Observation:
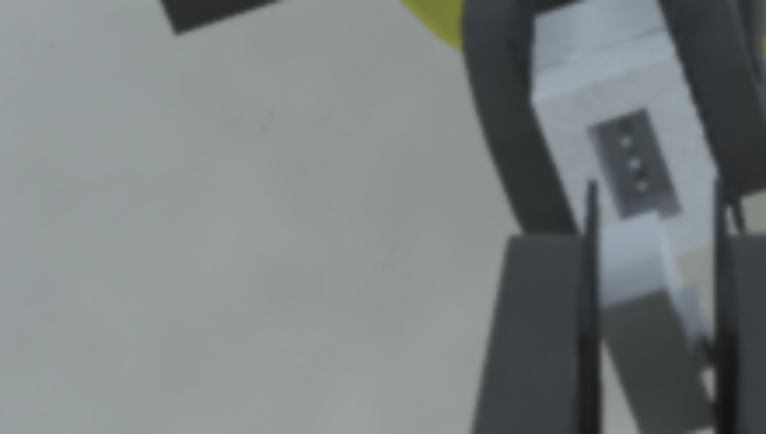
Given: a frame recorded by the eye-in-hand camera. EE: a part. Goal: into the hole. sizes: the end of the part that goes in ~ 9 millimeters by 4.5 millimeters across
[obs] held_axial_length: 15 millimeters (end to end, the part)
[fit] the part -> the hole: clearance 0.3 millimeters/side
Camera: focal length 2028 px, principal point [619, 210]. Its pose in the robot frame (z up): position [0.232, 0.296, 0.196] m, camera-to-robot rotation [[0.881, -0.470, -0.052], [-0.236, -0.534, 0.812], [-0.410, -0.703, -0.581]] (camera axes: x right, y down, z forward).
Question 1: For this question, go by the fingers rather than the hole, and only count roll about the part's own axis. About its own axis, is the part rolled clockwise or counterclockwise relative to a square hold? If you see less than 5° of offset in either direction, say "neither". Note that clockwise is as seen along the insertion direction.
Counterclockwise
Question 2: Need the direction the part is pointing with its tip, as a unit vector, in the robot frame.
[0.10, 0.96, -0.25]
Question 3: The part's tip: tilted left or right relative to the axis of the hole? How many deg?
0°
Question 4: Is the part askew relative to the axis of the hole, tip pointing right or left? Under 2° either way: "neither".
neither
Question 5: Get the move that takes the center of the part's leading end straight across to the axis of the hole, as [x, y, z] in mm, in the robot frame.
[0.0, 0.1, 0.2]
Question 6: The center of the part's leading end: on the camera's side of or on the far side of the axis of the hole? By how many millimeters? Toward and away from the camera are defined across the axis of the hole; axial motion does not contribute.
0 mm
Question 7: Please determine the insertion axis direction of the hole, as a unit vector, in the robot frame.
[0.11, 0.96, -0.26]
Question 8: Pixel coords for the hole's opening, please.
[635, 170]
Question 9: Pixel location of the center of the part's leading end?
[645, 273]
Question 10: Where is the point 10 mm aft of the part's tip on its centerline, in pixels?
[652, 336]
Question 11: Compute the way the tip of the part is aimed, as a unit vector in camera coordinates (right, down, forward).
[-0.03, -0.38, 0.92]
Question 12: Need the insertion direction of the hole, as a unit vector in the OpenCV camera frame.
[-0.03, -0.38, 0.92]
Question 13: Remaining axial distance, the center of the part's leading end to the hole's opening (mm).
19 mm
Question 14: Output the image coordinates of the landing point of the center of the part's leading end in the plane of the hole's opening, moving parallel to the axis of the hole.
[636, 173]
